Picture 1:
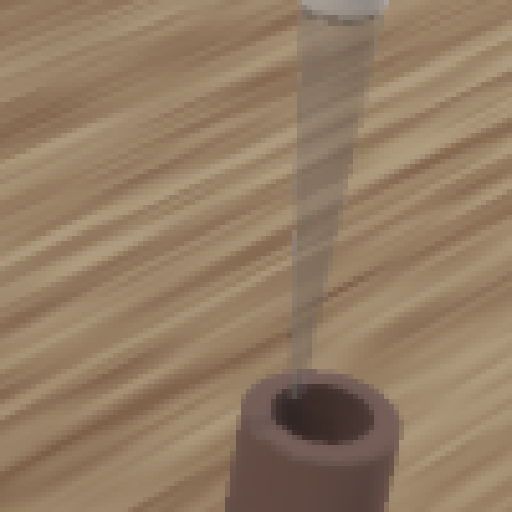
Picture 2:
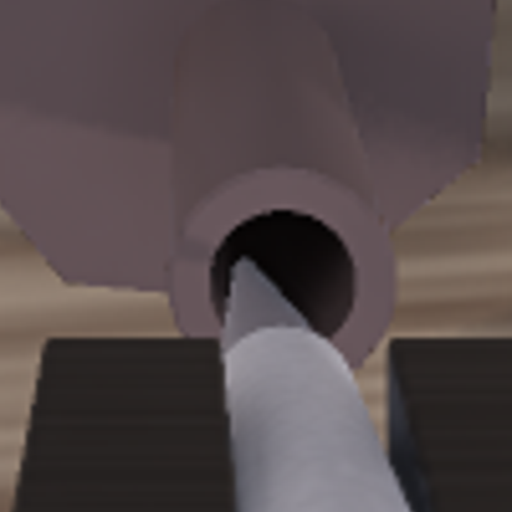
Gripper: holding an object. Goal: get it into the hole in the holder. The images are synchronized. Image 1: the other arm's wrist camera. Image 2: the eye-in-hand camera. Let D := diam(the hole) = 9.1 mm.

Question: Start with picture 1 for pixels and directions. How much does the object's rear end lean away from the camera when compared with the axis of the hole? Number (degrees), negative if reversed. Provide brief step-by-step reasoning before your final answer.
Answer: If it were straight, the object would be seen about 55° from end-on
It's seen about 60° from end-on
Its rear end leans 60 - 55 = 5° further from the camera, so its leading end points nearer to the camera
Final answer: 5
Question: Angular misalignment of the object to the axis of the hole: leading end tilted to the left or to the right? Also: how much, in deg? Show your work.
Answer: Leading end at (295, 396)
30 mm back along its center line: (333, 78)
If it were straight, that would be at (347, 92)
The difference has a component of 15.7 px to the left
At about 12.54 px/mm, that's 15.7 / 12.54 = 1.3 mm
Its rear end leans asin(1.3 / 30) = 2° that way, so its leading end points to the right
Final answer: right, 2°
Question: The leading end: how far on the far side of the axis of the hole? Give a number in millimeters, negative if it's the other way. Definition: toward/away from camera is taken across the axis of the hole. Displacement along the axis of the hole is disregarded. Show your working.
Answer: Picture 1: leading end at (295, 396), hole at (322, 413)
Picture 2: leading end at (244, 270), hole at (282, 283)
Let g be the gap along the axis, d the offset away from picture 1's camera, and s the offset to the right in picture 1
s ≈ -2.5 mm
In picture 1 it looks 1.1 mm out along the axis: 0.82 g + 0.57 d = 1.1
In picture 2 it looks -2.2 mm across the axis (right is positive): 0.85 d + 0.52 s = -2.2
Solving: g = 2.1 mm, d = -1.1 mm
Final answer: -1.1
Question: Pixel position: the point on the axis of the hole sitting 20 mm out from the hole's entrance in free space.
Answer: (356, 219)
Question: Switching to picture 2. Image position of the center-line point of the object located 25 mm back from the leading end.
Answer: (268, 351)
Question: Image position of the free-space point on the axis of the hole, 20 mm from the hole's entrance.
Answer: (294, 376)
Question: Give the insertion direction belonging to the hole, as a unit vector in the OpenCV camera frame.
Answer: [0.03, -0.03, 1.00]
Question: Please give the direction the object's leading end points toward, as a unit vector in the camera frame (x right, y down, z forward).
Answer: [0.00, 0.05, 1.00]
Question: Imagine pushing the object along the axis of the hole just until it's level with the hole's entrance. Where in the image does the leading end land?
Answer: (243, 261)
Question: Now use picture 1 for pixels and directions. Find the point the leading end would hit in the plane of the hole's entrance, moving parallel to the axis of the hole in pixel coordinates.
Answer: (292, 415)
